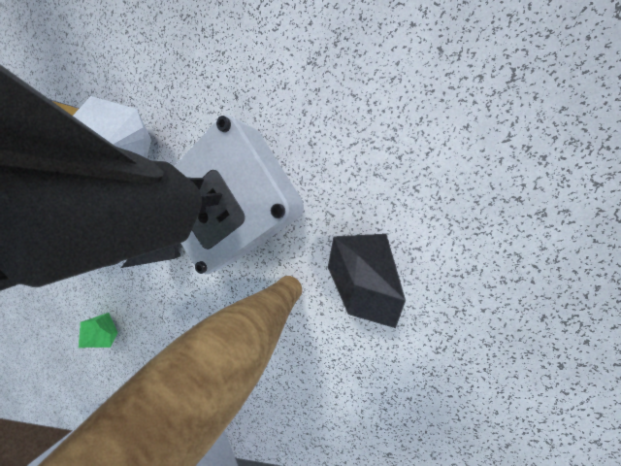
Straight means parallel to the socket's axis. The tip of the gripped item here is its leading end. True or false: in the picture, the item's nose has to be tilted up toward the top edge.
False
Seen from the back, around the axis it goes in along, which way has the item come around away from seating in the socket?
Counterclockwise
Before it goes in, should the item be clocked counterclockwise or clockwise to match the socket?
clockwise
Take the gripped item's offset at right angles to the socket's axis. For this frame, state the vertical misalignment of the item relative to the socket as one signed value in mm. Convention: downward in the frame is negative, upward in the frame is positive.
+6.1 mm
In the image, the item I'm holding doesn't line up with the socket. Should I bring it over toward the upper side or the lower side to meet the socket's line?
lower
